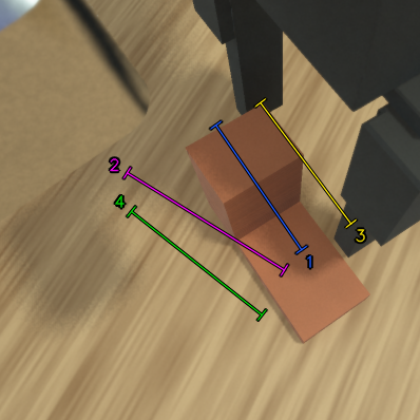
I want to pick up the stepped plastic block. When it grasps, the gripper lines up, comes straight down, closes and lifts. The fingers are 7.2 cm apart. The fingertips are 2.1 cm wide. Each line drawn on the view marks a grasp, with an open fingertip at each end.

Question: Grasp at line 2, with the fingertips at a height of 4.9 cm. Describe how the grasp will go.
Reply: It slips out as the fingers close.
